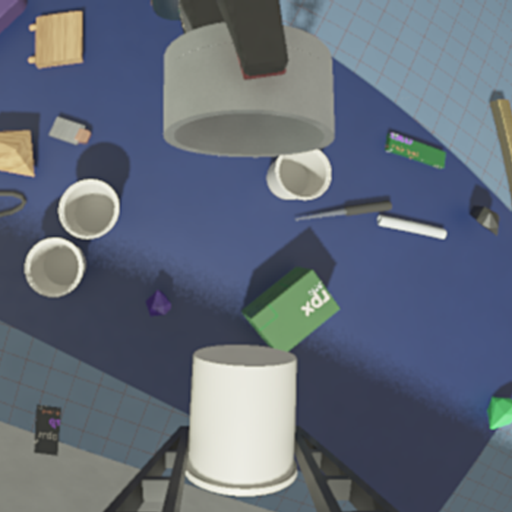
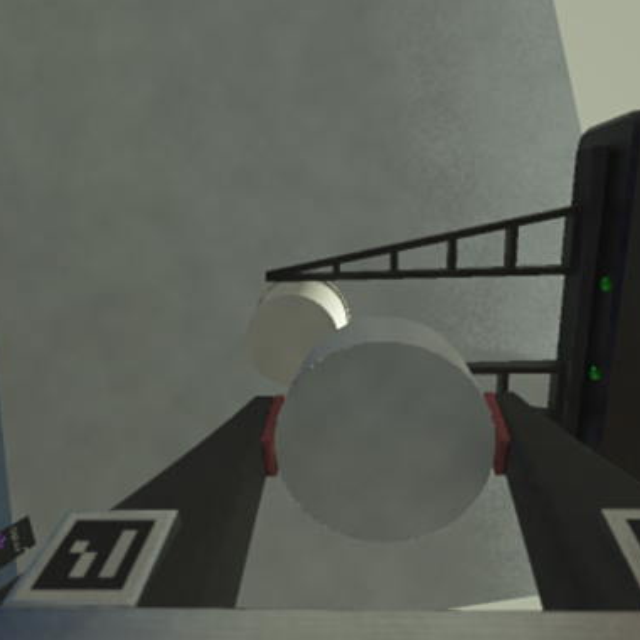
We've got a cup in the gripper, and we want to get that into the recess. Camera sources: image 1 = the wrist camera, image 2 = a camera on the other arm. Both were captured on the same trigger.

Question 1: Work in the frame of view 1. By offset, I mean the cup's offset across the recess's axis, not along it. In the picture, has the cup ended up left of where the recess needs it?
Yes

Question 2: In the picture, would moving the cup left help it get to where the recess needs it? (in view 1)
No

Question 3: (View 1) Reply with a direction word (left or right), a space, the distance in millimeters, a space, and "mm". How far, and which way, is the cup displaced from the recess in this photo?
left 0.9 mm

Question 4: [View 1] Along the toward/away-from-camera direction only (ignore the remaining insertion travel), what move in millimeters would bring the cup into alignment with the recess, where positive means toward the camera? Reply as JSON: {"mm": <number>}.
{"mm": 32.6}

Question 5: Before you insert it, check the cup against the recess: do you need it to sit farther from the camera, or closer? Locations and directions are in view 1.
Closer

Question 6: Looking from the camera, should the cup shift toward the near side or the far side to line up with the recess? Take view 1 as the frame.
Near side

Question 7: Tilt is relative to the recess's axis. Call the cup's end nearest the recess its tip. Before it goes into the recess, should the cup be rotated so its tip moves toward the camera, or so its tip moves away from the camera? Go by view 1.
It should be rotated so its tip moves away from the camera.
